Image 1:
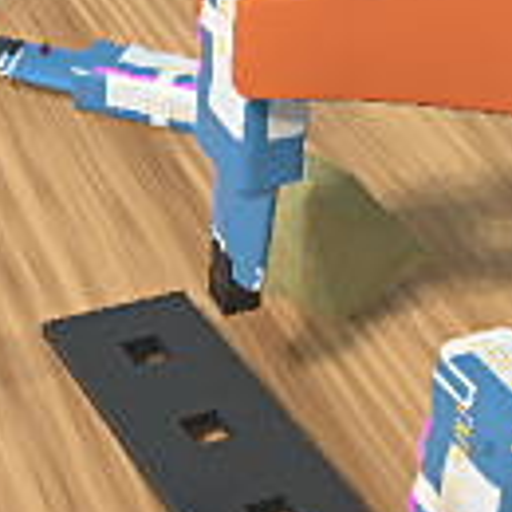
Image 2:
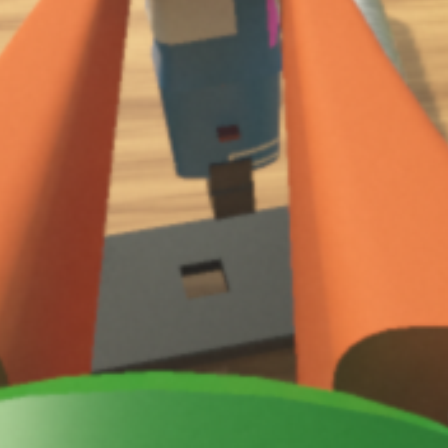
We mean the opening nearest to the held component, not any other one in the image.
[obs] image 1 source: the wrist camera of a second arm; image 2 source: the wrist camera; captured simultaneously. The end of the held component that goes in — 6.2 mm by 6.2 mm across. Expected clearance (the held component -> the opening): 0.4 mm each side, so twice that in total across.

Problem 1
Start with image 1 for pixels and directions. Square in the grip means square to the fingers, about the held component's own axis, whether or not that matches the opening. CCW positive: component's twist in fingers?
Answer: +11°
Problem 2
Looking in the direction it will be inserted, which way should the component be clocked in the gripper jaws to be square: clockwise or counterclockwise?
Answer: Clockwise
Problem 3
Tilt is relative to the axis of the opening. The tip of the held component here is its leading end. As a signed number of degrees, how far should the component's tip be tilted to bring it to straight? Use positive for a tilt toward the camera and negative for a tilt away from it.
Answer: +4°
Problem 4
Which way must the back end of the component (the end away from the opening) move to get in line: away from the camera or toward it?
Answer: Away from the camera
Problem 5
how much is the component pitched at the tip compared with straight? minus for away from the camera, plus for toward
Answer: -4°
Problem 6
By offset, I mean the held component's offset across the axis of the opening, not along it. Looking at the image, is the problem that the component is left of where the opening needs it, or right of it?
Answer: It's right of it.
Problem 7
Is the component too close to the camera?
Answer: No.
